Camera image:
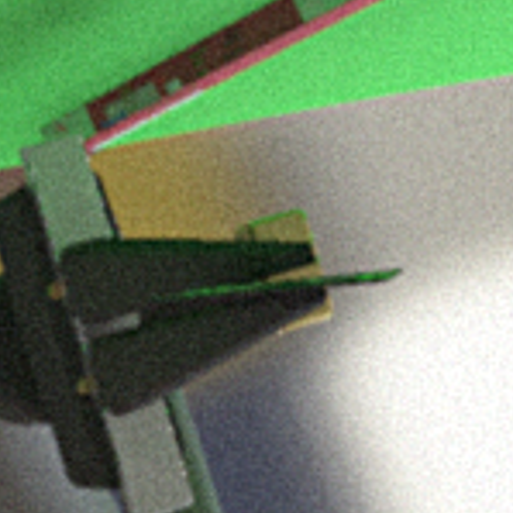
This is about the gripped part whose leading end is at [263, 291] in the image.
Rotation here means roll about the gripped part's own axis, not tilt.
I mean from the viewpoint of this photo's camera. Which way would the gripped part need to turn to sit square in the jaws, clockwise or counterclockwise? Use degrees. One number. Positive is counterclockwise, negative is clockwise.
+11
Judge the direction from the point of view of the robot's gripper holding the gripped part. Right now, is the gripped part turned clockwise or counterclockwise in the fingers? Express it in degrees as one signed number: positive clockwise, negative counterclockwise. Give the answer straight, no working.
-11
